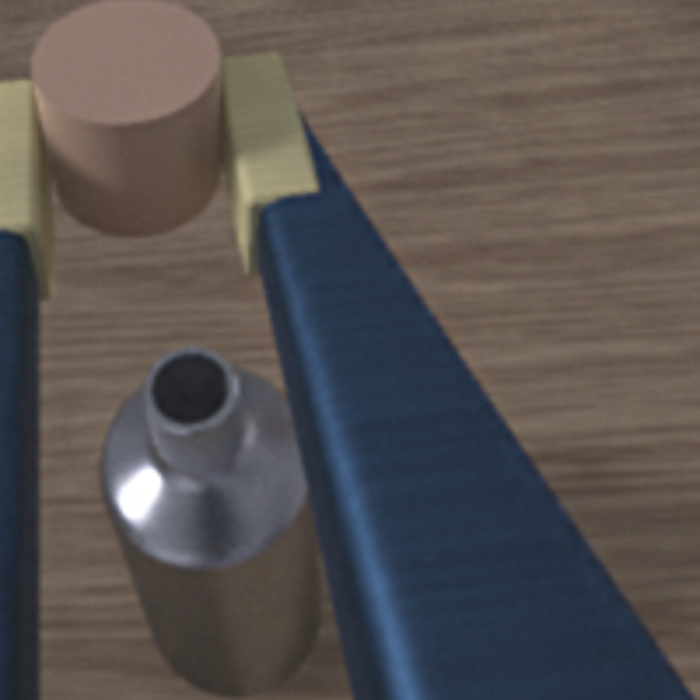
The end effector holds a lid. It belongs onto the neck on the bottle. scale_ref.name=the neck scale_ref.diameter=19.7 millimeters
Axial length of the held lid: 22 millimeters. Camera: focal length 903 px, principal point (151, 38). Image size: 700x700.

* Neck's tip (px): (190, 387)
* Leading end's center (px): (137, 170)
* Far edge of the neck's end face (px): (181, 346)
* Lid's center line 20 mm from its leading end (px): (126, 67)
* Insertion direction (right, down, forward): [0.14, 0.79, 0.59]
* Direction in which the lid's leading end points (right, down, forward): [0.06, 0.76, 0.65]
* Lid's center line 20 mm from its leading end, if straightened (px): (114, 61)
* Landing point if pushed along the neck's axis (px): (198, 451)
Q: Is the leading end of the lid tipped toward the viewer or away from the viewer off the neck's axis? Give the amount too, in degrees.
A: Away, 4.6 deg
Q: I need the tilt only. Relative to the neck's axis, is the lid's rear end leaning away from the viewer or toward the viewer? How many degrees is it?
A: Toward, 4.6 deg
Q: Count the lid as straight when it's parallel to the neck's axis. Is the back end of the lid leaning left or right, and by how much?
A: Right, 4.0°
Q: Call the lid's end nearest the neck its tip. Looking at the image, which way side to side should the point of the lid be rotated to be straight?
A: Right
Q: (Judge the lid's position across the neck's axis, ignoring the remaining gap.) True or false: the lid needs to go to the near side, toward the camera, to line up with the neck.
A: False
